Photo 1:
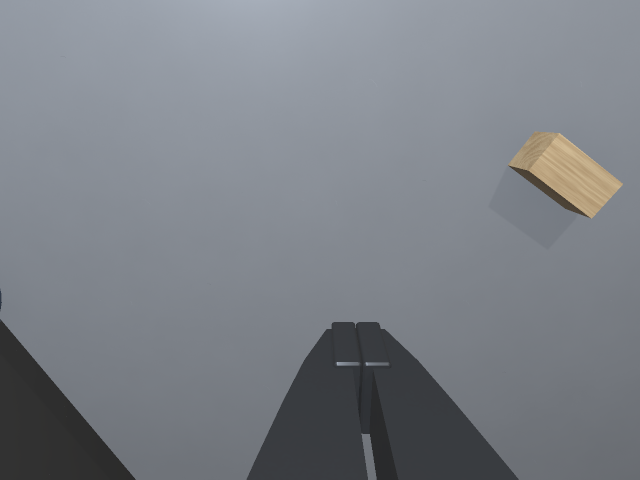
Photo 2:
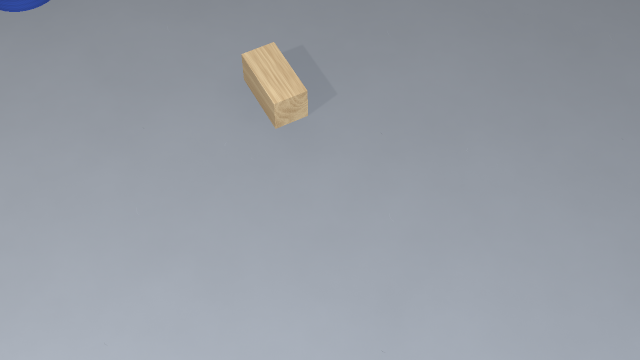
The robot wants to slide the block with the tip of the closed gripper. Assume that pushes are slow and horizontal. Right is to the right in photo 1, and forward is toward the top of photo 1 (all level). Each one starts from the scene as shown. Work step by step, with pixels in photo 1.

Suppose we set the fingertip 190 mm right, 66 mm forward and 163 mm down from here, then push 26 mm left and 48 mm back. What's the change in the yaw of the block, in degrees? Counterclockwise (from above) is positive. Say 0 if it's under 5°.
Center of mass: [562, 174]
Path: [638, 110] to [581, 186]
Looking along the push, its line passes 17 mm left of the center of mass.
Pushing on the left turns it clockwise.
Answer: -42

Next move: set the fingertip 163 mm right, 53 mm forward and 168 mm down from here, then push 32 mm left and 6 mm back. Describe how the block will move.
Center of mass: [562, 174]
Path: [586, 132] to [535, 141]
Looking along the push, its line passes 23 mm right of the center of mass.
Pushing on the right turns it counterclockwise.
Answer: It slides, and turns counterclockwise by about 25° (seen from above).

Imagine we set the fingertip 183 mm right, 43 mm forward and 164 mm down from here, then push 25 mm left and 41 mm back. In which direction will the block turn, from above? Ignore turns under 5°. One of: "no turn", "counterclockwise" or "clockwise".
Center of mass: [562, 174]
Path: [616, 147] to [565, 208]
Looking along the push, its line passes 20 mm left of the center of mass.
Pushing on the left turns it clockwise.
Answer: clockwise
